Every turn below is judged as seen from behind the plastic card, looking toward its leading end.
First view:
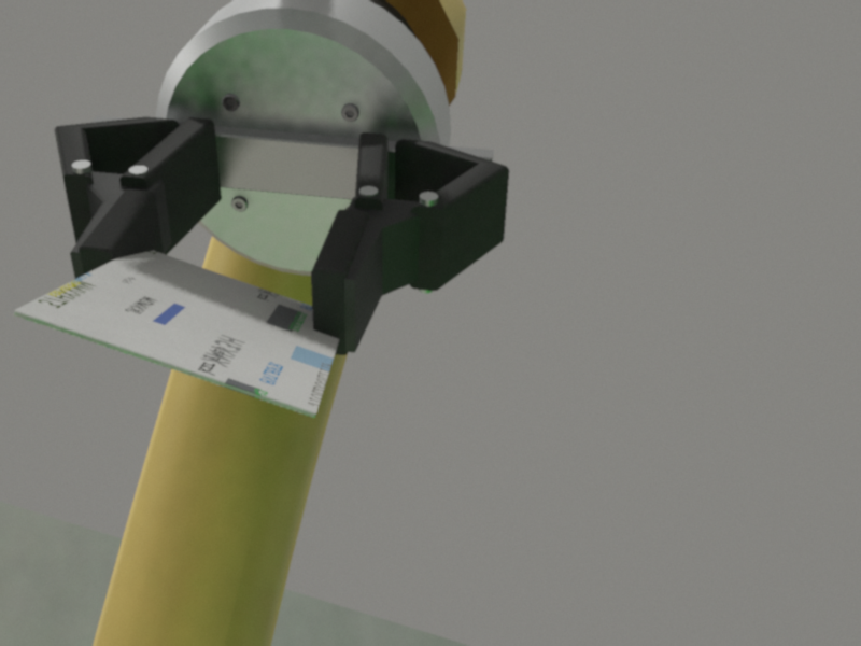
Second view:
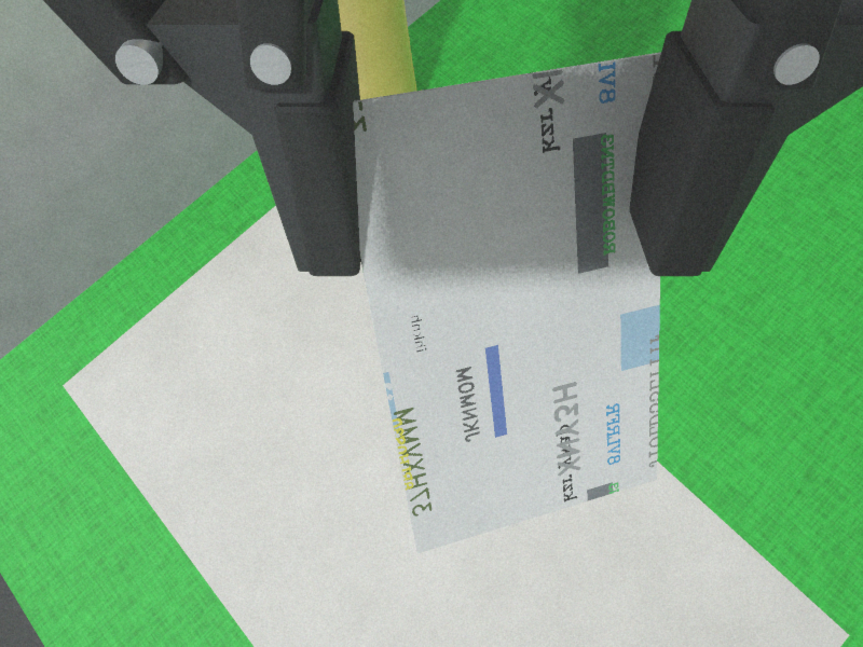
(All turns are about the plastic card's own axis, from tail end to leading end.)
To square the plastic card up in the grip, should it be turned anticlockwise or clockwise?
Clockwise
